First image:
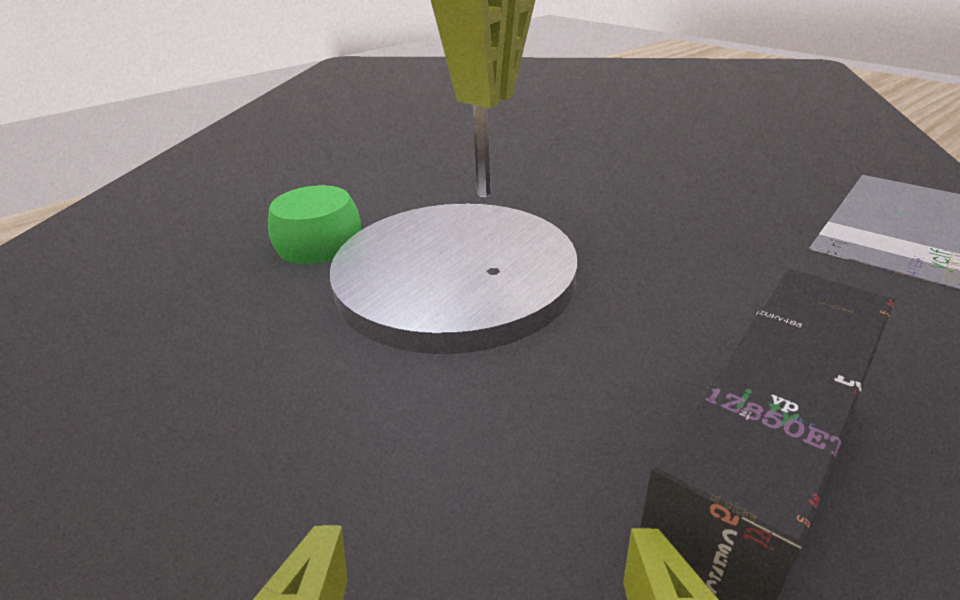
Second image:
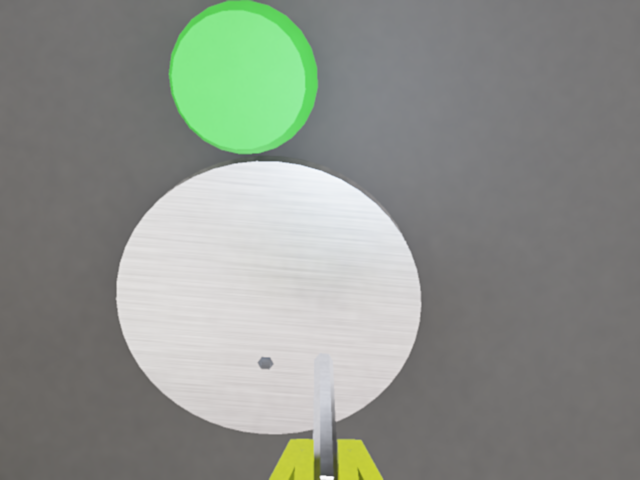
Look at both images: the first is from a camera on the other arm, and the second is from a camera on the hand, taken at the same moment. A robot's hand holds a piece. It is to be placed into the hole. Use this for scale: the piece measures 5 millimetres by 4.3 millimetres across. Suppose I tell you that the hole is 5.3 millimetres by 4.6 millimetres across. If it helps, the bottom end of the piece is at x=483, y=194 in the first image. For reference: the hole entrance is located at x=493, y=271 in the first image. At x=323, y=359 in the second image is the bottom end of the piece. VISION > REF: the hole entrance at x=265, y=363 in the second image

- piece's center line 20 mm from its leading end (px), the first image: x=481, y=141
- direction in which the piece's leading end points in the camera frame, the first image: [0.04, 0.82, 0.57]
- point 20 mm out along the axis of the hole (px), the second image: x=258, y=404
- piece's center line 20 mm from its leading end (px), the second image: x=324, y=408
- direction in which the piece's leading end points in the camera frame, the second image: [0.00, -0.34, 0.94]
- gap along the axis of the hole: 19.3 mm
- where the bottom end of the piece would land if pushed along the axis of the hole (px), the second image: x=322, y=323
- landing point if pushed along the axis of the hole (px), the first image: x=485, y=240
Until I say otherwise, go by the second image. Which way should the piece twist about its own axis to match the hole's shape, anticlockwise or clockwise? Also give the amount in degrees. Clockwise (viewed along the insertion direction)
anticlockwise, 1 degree
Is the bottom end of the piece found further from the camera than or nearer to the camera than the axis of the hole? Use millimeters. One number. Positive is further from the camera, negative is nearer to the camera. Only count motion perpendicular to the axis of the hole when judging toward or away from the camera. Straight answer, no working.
-15.3
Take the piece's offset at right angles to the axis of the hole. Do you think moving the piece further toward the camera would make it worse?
Yes
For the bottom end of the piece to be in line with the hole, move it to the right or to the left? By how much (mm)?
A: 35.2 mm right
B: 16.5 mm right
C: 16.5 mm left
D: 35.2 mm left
C
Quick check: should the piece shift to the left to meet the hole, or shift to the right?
It should shift to the left.
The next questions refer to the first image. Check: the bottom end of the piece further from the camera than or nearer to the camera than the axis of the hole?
further
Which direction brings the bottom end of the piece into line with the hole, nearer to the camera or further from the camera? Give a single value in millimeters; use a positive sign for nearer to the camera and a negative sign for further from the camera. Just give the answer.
22.4
